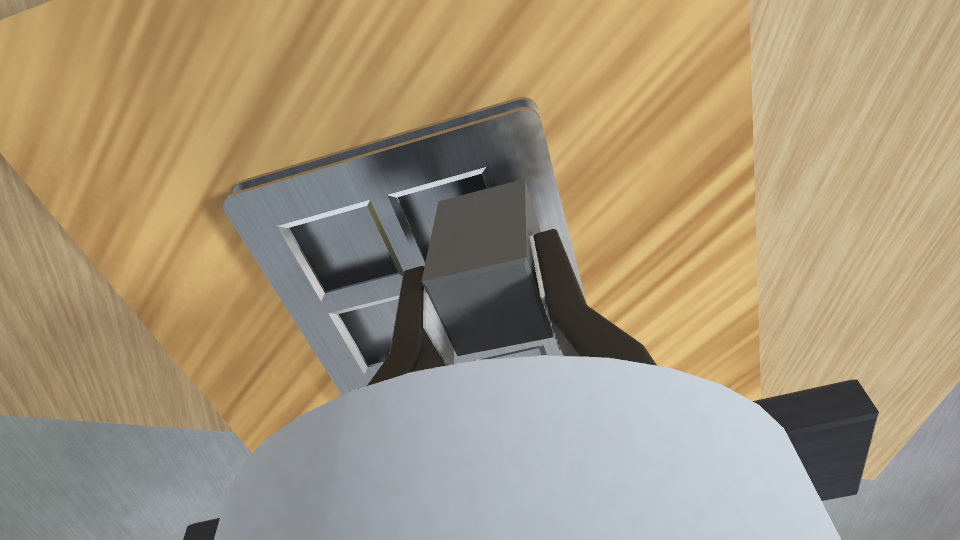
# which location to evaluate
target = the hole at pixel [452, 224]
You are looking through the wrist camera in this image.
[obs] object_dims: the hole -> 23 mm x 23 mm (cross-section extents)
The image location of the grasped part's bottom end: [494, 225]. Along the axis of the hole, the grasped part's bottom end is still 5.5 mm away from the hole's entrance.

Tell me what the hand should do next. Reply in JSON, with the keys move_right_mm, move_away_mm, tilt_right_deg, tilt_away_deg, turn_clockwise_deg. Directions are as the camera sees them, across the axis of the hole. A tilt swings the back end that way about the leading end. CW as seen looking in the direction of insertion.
{"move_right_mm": -10.9, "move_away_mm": 2.9, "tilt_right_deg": 4, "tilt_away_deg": -2, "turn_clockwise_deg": 1}
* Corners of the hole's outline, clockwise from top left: [396, 199], [481, 175], [505, 248], [426, 268]
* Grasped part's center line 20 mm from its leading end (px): [491, 272]
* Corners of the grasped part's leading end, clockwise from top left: [442, 201], [522, 180], [543, 248], [469, 265]
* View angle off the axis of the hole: 31°
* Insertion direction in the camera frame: [-0.01, -0.58, 0.82]
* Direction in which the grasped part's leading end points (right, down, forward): [0.05, -0.60, 0.80]
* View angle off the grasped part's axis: 32°
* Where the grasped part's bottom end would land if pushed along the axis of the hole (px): [493, 214]
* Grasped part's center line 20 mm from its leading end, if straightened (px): [497, 270]
